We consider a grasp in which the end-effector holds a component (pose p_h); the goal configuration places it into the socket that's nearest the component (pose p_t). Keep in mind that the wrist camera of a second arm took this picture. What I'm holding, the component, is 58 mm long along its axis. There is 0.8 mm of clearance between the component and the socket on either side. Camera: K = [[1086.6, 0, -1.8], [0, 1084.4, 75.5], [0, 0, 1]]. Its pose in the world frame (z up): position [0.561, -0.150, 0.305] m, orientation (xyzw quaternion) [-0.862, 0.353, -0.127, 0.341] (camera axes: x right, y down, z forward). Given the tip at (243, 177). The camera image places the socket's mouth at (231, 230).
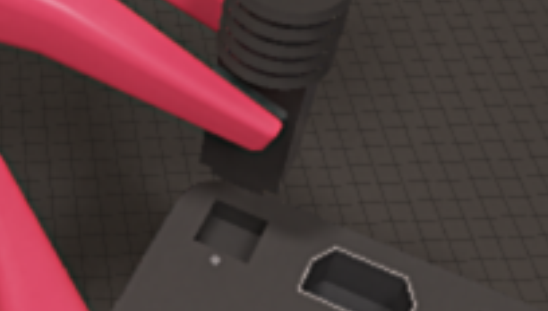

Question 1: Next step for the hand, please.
It's lined up and straight, so guide it straight in.

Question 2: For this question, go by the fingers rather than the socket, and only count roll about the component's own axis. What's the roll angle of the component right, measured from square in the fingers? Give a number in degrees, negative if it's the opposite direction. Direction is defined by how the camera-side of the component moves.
0

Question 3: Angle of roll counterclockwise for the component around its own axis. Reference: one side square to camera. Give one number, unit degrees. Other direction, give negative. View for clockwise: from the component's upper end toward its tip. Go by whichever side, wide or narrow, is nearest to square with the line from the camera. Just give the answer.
-12

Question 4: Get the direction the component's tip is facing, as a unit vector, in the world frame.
[0.00, 0.00, -1.00]

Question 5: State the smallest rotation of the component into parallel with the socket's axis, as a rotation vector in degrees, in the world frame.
[0, 0, 0]

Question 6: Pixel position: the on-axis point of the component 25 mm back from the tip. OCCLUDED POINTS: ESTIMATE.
(262, 99)

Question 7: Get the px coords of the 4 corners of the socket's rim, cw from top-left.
(215, 198), (269, 221), (247, 264), (193, 239)

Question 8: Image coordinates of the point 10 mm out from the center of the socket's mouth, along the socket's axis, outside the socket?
(237, 204)

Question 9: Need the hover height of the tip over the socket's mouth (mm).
20

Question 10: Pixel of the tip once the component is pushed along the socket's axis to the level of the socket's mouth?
(231, 230)

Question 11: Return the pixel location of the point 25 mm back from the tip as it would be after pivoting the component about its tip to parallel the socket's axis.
(262, 99)
